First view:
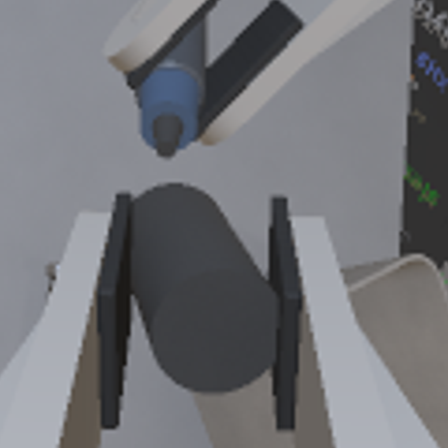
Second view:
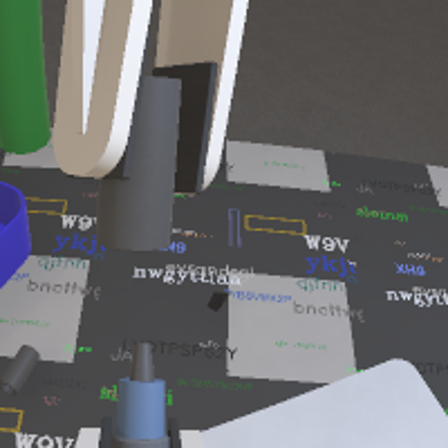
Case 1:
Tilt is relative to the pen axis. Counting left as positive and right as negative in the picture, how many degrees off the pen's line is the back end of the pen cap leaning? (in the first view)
-10°
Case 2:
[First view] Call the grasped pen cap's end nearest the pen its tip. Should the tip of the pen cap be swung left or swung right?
It should be swung right.
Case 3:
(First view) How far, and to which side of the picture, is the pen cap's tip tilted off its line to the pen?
10° to the left
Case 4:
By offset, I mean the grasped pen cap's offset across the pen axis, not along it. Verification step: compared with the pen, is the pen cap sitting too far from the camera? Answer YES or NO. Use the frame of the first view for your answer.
YES
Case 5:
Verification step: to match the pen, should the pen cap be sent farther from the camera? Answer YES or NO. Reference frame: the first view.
NO
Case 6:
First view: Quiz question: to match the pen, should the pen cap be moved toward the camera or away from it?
Toward it
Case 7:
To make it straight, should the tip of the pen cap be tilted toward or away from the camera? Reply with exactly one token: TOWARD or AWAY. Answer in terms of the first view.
TOWARD
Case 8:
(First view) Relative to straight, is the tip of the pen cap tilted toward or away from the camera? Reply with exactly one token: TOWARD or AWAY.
AWAY
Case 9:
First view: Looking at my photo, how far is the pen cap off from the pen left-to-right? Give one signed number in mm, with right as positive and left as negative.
+1.7 mm
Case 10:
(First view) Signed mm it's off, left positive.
-1.7 mm
